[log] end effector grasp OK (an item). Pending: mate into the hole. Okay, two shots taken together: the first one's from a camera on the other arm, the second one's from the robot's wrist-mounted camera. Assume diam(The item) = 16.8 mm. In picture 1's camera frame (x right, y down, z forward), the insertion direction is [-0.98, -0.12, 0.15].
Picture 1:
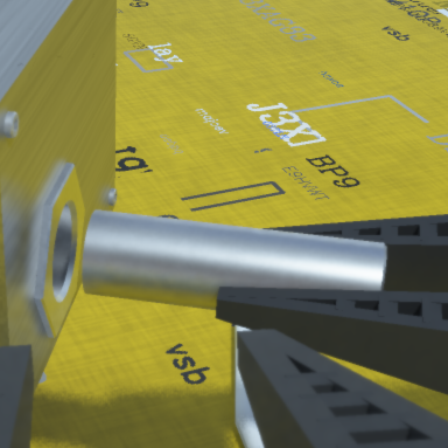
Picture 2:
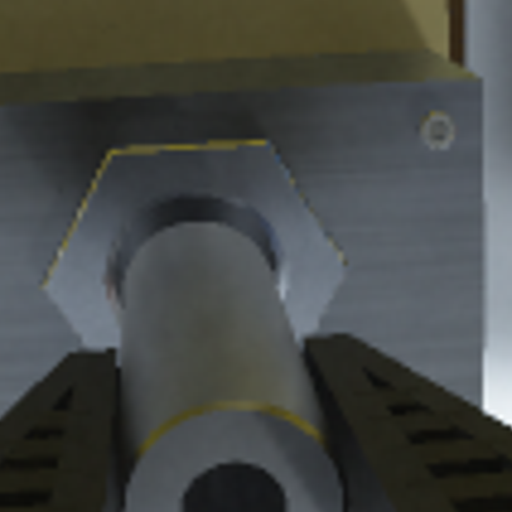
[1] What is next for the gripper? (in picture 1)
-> It's lined up and straight, so guide it straight in.
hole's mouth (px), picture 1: x=65, y=251
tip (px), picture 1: x=91, y=251
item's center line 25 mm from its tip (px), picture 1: x=216, y=267
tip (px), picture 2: x=199, y=296
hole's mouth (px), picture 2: x=196, y=277
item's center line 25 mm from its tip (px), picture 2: x=211, y=370
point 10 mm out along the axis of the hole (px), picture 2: x=200, y=302
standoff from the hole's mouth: 5.4 mm
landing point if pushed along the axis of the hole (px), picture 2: x=196, y=282
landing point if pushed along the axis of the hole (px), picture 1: x=65, y=248
